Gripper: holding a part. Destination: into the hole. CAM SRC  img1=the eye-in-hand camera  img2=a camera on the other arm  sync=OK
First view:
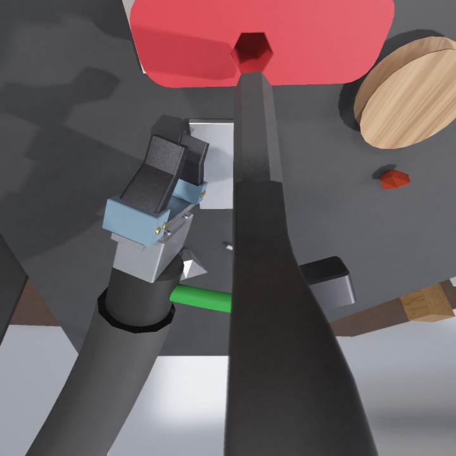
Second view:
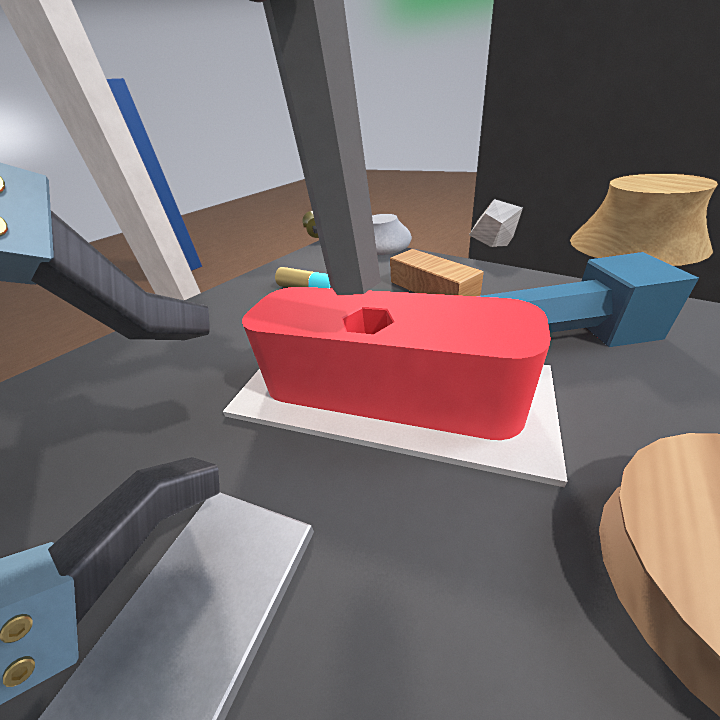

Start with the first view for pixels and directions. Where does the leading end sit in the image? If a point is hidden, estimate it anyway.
[252, 88]
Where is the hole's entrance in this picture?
[251, 54]
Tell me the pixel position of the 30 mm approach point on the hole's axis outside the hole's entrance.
[257, 90]
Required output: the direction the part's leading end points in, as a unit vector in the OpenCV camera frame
[0.00, -0.86, 0.51]
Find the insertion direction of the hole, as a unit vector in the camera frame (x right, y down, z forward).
[-0.04, -0.84, 0.55]
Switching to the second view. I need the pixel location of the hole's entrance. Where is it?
[367, 319]
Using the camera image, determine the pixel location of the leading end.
[354, 283]
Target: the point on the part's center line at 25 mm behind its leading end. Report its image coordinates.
[339, 201]
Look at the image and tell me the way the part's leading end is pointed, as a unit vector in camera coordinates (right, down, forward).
[0.16, 0.76, 0.64]
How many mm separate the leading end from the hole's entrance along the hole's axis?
17.3 mm
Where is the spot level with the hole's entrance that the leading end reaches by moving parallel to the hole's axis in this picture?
[360, 328]
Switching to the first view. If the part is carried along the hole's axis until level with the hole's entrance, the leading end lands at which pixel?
[249, 69]
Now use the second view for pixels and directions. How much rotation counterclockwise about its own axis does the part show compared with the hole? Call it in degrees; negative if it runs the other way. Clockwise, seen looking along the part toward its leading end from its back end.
8
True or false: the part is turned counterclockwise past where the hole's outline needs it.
True
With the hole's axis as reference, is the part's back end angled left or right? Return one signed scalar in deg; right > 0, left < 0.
-3
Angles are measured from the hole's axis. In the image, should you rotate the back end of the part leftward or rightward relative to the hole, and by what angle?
Rightward, 3°
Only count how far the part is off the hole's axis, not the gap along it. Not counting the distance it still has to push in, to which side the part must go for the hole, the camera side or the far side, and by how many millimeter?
To the far side, 5.6 mm.
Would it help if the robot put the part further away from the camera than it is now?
Yes
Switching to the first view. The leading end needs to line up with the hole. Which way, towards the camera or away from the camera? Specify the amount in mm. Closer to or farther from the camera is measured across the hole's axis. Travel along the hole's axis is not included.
6.1 mm towards
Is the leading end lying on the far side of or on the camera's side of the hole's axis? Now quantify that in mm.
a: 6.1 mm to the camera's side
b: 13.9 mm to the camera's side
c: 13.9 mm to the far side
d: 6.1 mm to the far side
d
